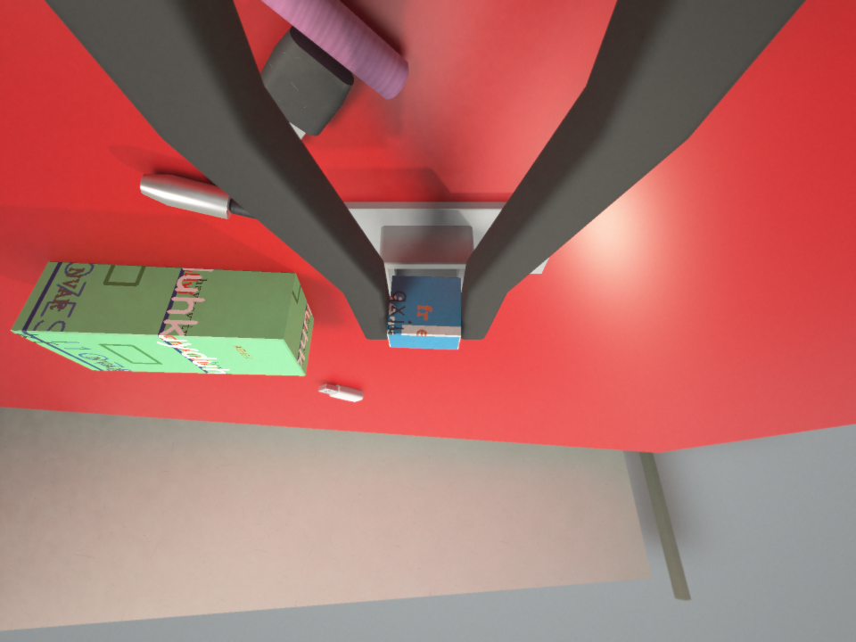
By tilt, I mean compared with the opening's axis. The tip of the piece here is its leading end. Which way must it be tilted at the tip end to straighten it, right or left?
left
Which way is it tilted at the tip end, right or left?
right
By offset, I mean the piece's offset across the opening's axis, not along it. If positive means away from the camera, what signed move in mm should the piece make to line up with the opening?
+12.4 mm
